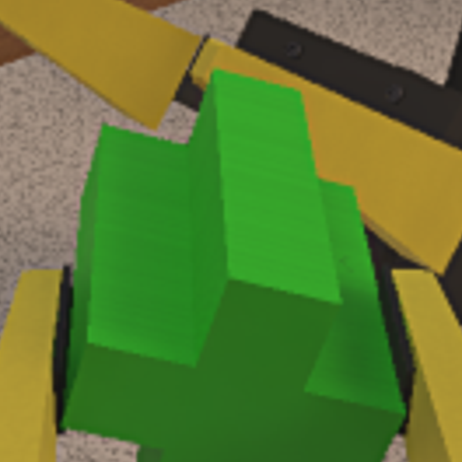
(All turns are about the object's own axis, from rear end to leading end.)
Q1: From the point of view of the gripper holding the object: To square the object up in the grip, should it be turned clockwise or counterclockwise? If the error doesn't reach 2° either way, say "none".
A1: Counterclockwise
